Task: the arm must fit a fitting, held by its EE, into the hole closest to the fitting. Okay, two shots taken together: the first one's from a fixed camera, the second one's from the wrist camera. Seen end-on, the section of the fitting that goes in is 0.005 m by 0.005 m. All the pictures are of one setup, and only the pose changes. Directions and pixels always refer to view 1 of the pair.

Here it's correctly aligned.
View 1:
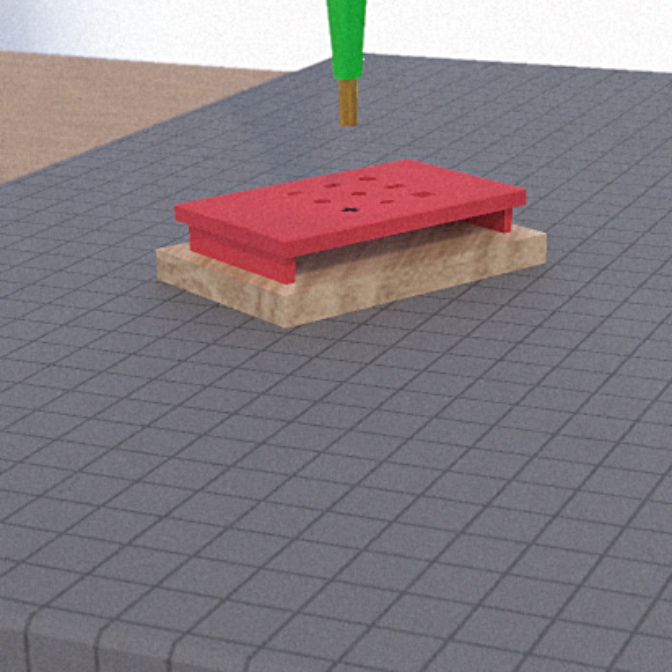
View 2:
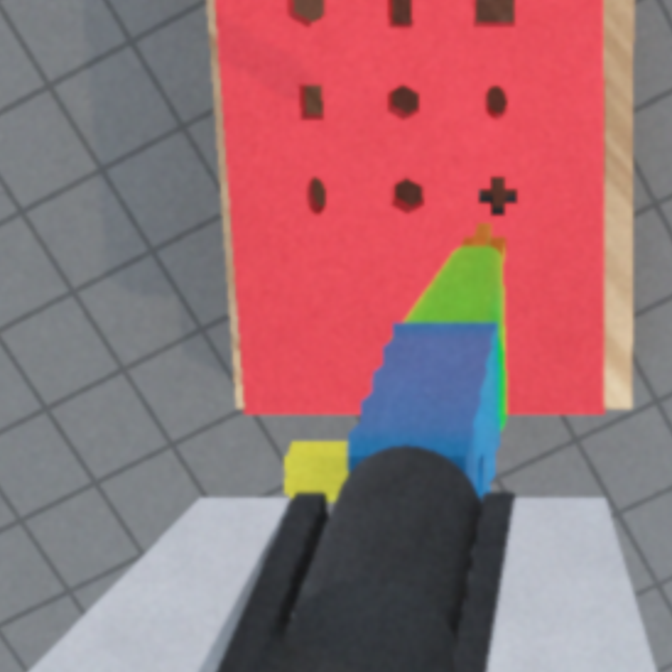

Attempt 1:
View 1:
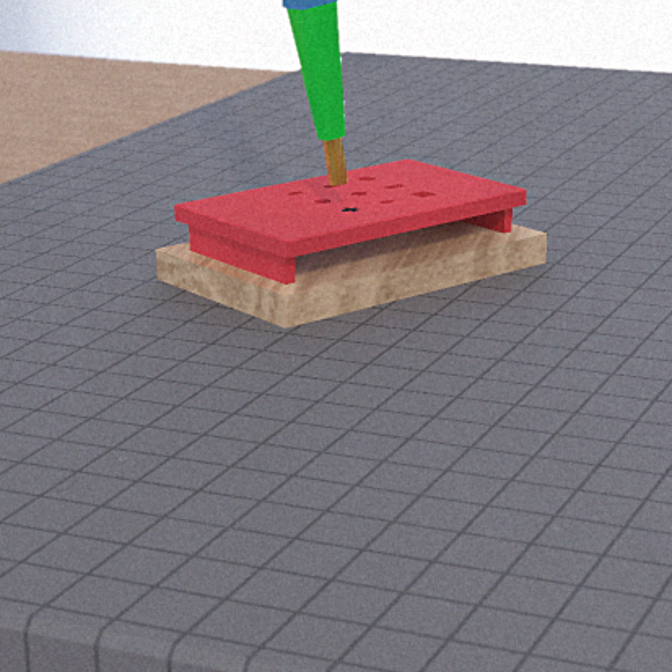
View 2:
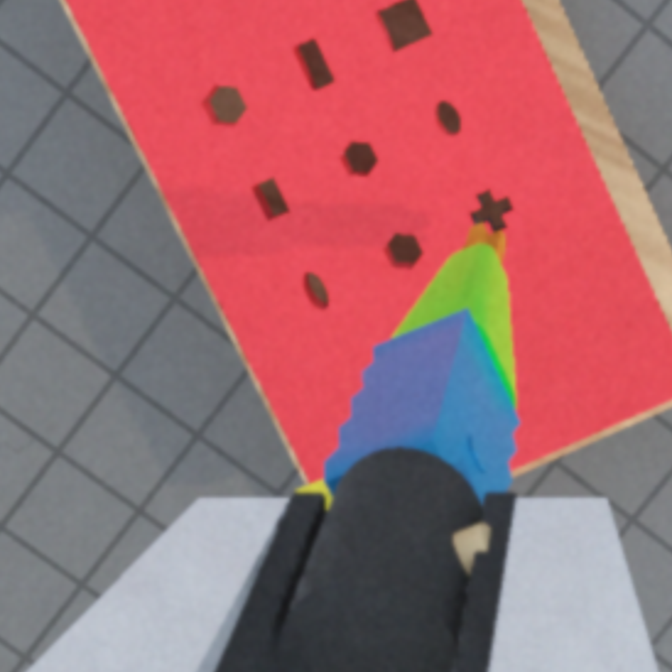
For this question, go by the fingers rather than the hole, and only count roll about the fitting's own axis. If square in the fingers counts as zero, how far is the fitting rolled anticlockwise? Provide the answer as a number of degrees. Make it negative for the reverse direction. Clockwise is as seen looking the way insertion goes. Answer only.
22.5
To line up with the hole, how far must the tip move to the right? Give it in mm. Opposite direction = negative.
2.8
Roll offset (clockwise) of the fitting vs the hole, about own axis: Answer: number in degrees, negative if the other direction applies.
1.6
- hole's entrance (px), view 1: (350, 209)
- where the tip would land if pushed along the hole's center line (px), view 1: (339, 210)
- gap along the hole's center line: 7.1 mm

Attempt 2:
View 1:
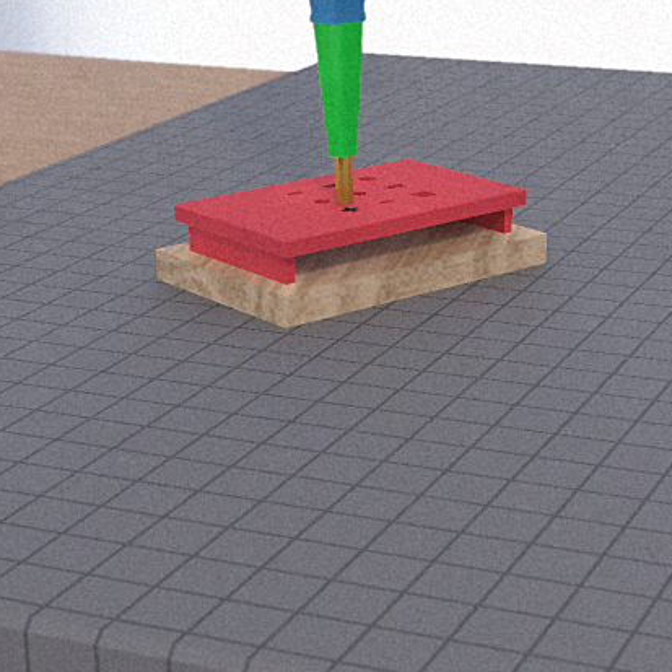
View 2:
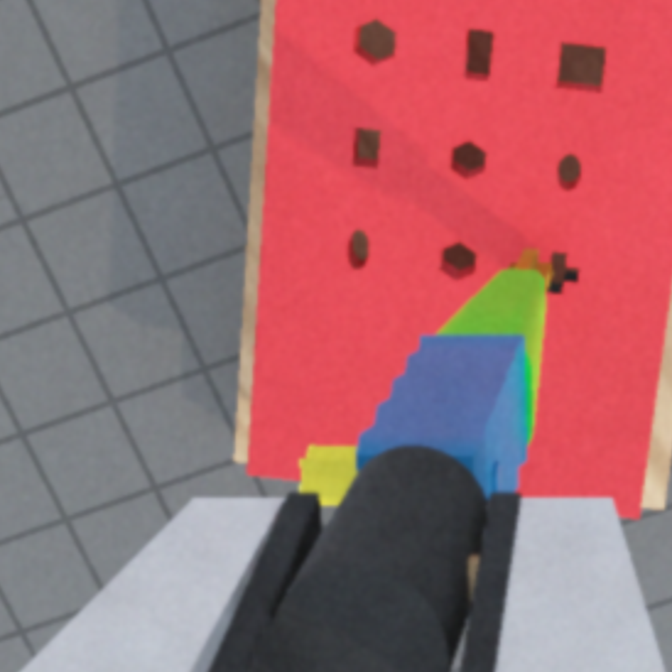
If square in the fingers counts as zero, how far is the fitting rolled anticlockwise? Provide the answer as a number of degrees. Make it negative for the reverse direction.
0.7
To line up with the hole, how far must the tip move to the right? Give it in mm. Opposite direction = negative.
1.4
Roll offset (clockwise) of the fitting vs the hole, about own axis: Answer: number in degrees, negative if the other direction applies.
-7.8
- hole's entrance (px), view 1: (350, 209)
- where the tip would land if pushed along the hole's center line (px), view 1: (344, 207)
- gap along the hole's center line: 1.3 mm

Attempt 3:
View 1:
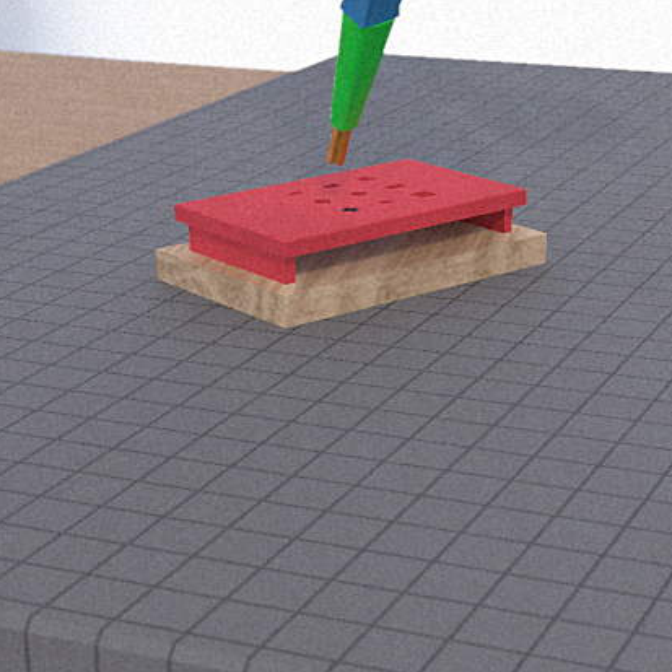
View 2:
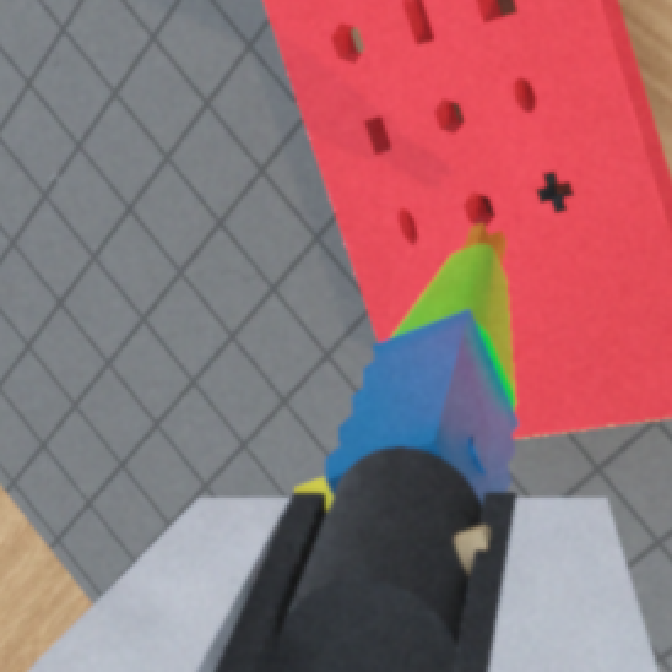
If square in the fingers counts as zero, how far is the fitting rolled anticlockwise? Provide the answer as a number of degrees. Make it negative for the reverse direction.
21.2
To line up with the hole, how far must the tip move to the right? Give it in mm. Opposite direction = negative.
3.6
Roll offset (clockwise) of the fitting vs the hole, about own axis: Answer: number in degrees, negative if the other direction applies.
-2.5
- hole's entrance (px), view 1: (350, 209)
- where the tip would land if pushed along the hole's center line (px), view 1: (336, 208)
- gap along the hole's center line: 13.0 mm
